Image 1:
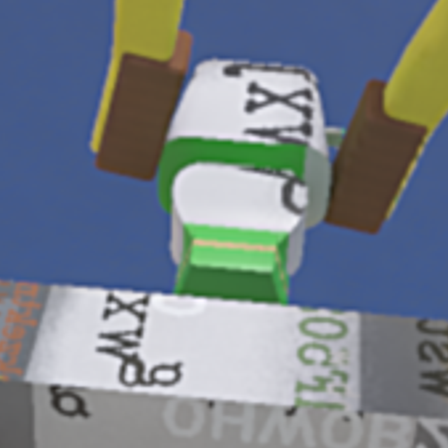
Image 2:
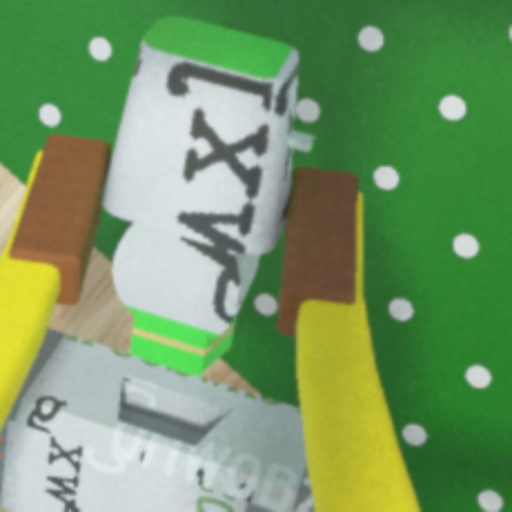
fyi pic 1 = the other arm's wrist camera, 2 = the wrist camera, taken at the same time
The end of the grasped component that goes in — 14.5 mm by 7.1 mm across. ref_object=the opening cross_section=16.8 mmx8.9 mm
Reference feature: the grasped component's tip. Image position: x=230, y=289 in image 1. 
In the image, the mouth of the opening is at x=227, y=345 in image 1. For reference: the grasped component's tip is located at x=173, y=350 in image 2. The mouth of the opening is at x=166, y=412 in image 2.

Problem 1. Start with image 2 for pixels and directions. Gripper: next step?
It's lined up and straight, so guide it straight in.
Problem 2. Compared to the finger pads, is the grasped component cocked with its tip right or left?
left
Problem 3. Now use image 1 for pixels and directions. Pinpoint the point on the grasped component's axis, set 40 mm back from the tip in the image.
x=251, y=121
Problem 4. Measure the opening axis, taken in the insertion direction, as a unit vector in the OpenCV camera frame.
[-0.08, 0.58, -0.81]
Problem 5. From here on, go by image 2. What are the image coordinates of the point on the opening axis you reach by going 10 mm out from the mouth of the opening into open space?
x=175, y=356
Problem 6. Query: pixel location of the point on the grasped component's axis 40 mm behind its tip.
x=213, y=99
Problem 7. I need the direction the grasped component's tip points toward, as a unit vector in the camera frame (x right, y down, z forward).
[-0.14, 0.91, 0.39]
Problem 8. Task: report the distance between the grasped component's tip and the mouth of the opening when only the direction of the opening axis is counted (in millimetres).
10.8 mm
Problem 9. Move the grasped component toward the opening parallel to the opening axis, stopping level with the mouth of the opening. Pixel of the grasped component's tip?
x=163, y=410
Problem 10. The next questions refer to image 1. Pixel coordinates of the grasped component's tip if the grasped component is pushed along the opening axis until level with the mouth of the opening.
x=223, y=345
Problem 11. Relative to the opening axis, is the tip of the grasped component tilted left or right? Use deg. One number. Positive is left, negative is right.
0
